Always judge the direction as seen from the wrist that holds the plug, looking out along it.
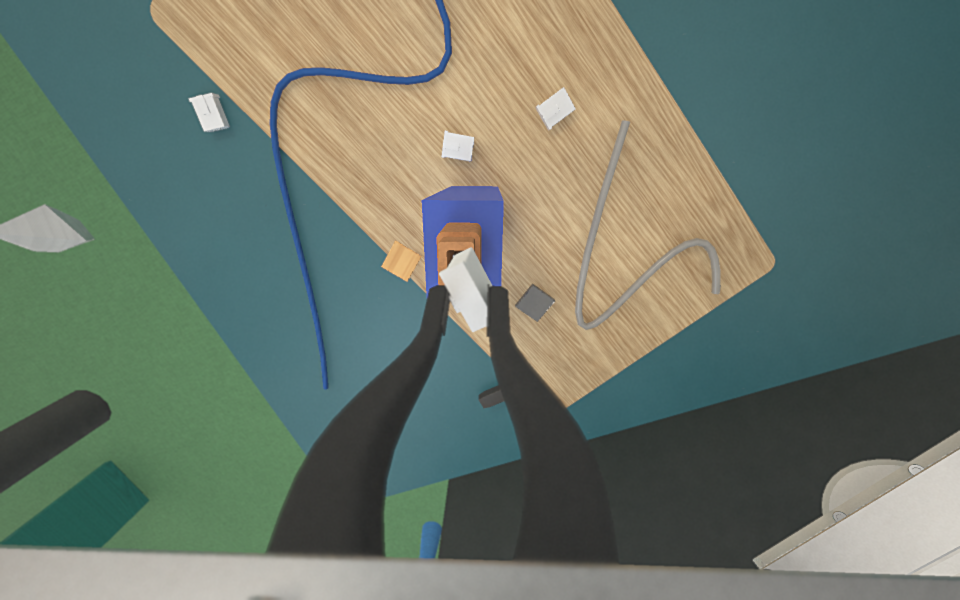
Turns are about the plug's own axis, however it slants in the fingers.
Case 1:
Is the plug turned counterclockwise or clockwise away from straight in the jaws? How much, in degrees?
28.0° counterclockwise
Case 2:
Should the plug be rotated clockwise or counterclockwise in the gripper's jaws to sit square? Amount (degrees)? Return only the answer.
28.0° clockwise
